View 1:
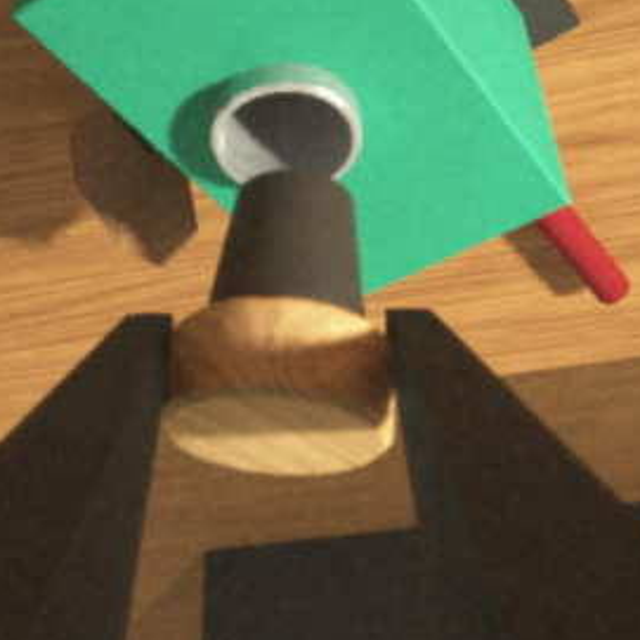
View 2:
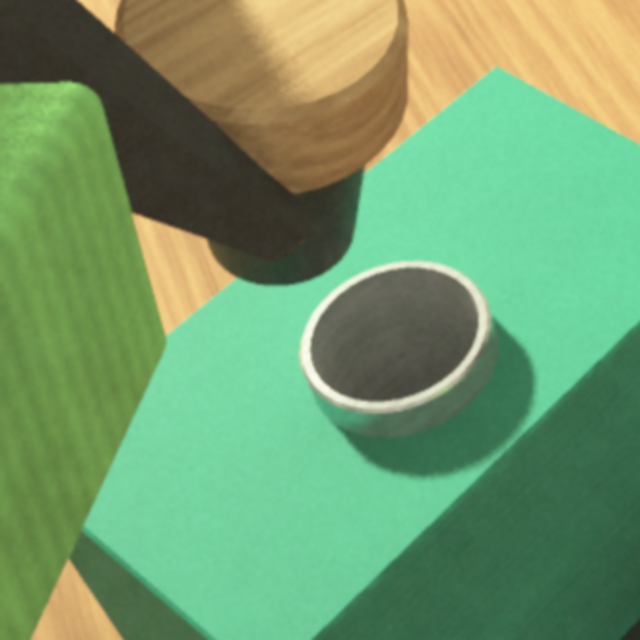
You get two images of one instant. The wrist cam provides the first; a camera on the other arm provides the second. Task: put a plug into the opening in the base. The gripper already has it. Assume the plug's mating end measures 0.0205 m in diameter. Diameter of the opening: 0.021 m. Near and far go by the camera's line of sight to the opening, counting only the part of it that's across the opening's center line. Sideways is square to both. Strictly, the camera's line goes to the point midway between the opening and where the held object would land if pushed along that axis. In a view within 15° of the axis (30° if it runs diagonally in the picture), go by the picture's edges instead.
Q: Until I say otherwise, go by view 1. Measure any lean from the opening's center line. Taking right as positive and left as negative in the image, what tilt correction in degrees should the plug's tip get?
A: -5°

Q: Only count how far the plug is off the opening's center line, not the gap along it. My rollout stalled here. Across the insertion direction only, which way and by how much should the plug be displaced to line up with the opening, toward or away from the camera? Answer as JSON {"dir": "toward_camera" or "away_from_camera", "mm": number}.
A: {"dir": "away_from_camera", "mm": 8}

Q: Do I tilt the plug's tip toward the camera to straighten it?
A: No.

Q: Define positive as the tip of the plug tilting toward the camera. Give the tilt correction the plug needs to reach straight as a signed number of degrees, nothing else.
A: -12

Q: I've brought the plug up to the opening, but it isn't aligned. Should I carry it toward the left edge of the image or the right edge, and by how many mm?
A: The left edge, 1 mm

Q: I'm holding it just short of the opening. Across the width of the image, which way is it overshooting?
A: To the right.

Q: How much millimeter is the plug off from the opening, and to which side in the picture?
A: 1 mm to the right
